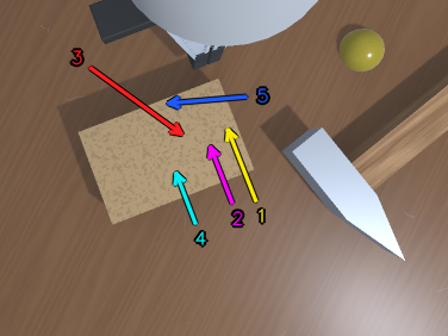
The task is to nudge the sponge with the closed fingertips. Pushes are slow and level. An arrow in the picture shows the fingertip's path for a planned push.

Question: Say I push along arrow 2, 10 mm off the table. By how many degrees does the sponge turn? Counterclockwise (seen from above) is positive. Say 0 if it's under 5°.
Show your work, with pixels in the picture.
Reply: The push goes from (232, 202) to (210, 147).
In the picture, it goes mostly up.
The center of mass is at (167, 150).
The push's line passes right of the center of mass.
Pushing up, right of the center of mass, turns it counterclockwise.
Answer: 22
